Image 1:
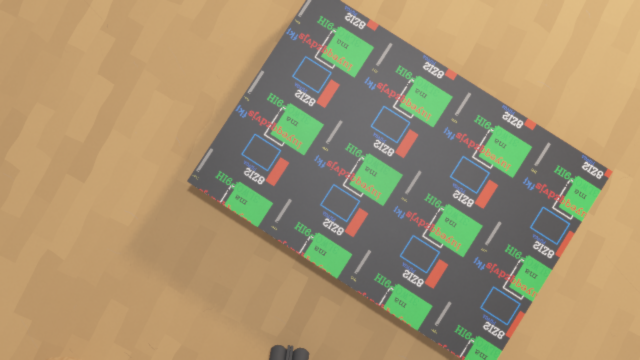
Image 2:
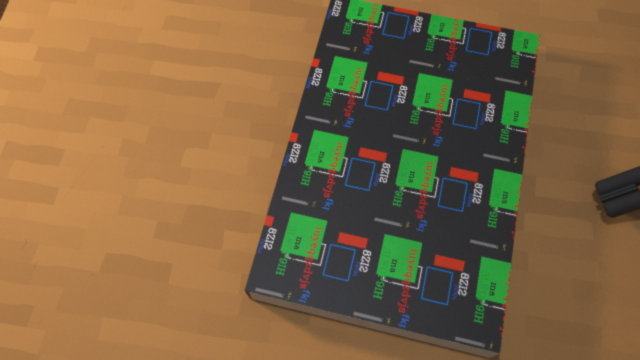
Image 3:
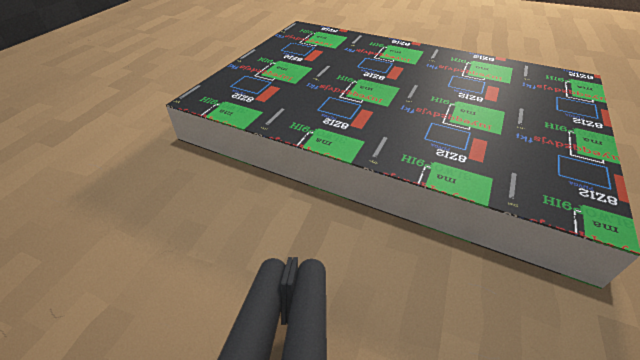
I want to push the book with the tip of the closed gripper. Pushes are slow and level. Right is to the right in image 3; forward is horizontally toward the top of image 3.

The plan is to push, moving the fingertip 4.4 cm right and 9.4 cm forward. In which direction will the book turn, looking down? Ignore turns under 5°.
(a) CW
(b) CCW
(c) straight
c

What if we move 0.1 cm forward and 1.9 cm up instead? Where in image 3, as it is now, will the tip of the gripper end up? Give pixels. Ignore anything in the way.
(289, 236)

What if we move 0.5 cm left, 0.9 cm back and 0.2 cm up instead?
(275, 296)

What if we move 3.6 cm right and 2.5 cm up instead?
(414, 229)

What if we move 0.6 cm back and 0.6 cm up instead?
(291, 280)
